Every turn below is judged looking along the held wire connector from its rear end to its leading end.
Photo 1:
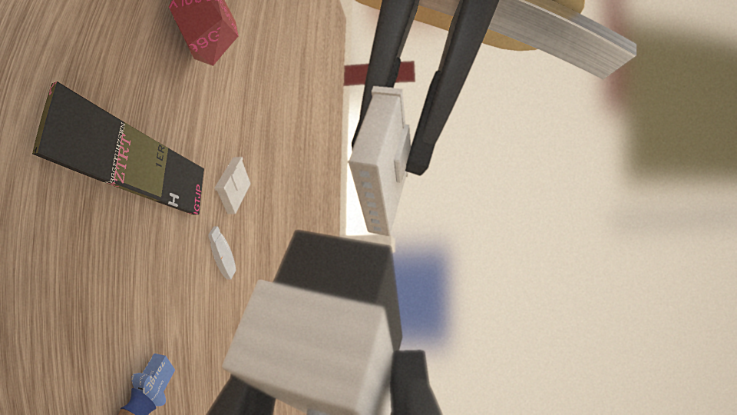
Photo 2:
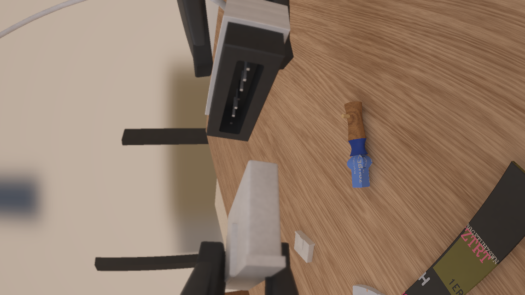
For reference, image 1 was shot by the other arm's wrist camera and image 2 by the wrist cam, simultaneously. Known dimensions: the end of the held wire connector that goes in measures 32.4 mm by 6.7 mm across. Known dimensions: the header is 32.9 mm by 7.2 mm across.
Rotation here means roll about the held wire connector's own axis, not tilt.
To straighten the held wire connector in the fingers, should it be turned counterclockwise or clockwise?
counterclockwise
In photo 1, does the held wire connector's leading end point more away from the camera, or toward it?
toward
